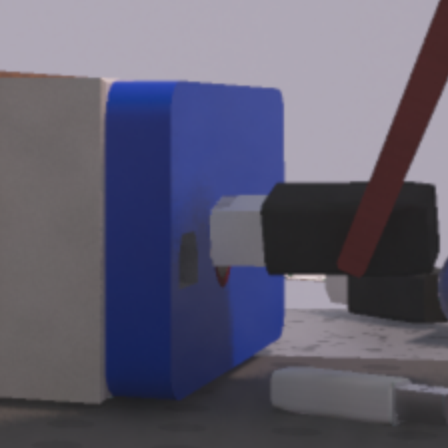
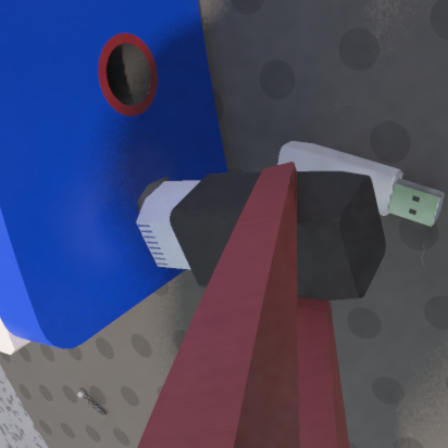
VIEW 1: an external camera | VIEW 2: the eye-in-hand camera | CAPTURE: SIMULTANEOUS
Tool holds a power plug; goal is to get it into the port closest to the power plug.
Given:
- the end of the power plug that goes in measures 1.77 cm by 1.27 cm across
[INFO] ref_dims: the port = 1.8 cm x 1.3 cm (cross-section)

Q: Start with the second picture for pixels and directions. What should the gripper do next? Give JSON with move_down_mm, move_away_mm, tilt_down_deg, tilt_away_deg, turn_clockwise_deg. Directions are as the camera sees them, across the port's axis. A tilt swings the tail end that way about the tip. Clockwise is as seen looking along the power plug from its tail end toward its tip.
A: {"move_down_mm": -2.6, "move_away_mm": 7.1, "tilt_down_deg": -1, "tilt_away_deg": 2, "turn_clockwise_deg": 15}
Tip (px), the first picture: (218, 228)
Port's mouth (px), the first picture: (188, 259)
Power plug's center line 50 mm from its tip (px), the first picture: (431, 227)
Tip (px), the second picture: (162, 228)
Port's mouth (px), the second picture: (159, 217)
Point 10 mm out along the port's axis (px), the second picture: (190, 217)
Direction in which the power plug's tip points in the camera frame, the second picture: [-0.91, -0.04, 0.42]
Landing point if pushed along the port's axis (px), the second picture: (139, 228)
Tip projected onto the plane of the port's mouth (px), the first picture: (188, 227)
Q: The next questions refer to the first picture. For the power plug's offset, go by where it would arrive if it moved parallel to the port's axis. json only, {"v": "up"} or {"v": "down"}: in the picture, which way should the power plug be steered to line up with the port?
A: {"v": "down"}
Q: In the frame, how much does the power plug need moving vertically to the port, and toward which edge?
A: 7.6 mm, toward the bottom edge
